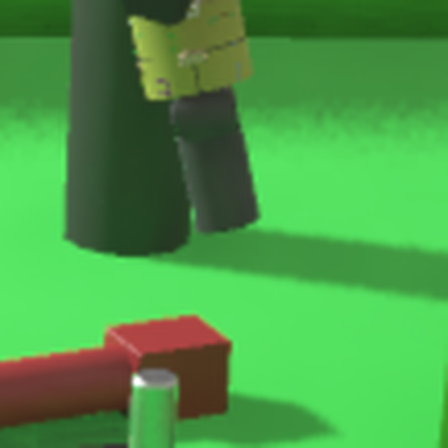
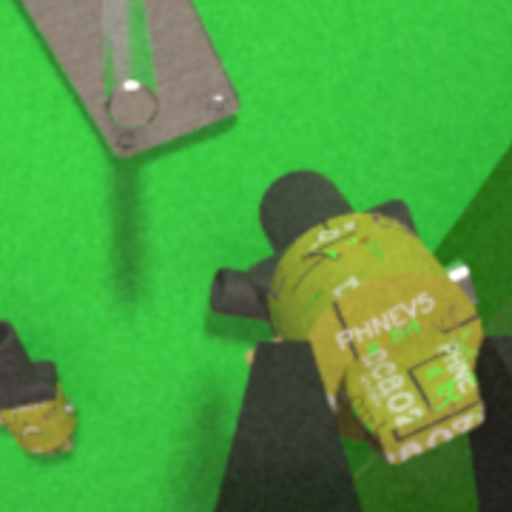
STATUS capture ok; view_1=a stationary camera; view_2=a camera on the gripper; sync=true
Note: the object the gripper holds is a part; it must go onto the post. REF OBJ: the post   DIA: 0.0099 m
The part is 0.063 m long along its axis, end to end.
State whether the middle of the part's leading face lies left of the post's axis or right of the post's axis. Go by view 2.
right
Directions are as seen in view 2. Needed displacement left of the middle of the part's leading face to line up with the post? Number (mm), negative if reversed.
+25.4
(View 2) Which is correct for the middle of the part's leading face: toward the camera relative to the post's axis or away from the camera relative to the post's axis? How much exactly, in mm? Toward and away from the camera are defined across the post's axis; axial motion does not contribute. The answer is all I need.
away, 8.9 mm
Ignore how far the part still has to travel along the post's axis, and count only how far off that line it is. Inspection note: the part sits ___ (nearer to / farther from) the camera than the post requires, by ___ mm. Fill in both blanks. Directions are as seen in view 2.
Farther from, 8.9 mm
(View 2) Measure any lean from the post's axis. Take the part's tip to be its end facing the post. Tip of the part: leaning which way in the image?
Left
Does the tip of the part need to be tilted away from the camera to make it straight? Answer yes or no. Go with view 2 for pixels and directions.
no
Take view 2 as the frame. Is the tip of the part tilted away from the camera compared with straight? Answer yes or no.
yes
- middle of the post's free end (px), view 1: (155, 376)
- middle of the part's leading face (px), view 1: (228, 224)
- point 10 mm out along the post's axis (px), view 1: (158, 332)
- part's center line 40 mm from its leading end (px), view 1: (191, 44)
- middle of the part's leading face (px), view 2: (300, 210)
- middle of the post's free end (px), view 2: (132, 107)
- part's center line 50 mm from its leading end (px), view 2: (395, 365)
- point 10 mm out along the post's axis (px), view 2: (134, 137)
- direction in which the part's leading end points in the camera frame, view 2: [-0.01, -0.41, 0.91]
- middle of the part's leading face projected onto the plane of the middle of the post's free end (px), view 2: (273, 121)
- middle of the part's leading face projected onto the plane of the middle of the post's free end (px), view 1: (220, 339)
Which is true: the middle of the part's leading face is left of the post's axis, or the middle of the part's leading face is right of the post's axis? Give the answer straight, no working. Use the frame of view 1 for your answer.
right
